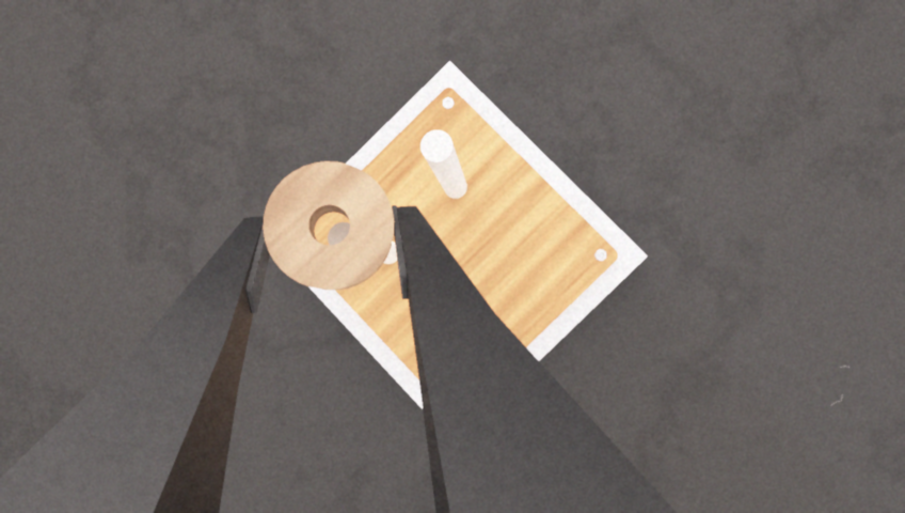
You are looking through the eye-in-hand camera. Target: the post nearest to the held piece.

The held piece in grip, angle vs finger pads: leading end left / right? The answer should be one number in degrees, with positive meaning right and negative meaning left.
0
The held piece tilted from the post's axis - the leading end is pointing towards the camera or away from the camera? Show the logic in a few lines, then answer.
Leading end at (333,230)
10 mm back along its center line: (330,226)
If it were straight, that would be at (322,227)
The difference has a component of 7.0 px towards the camera
At about 3.85 px/mm, that's 7.0 / 3.85 = 1.8 mm
Its rear end leans asin(1.8 / 10) = 10° that way, so its leading end points away from the camera
Answer: away
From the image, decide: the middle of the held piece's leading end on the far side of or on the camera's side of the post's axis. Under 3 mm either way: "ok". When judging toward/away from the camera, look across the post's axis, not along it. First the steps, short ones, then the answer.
Leading end at (333,230), post at (343,237)
Gap along the axis ≈ 3.9 mm
Pushed straight on, it lands at (337,232)
Its miss has a component of 7.0 px away from the camera
Scale that way ≈ 3.54 px/mm
Offset = 7.0 / 3.54 = 2.0 mm
Answer: ok
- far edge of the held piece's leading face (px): (276,210)
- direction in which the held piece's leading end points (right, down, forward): [-0.12, 0.08, 0.99]
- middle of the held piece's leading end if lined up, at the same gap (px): (339,236)
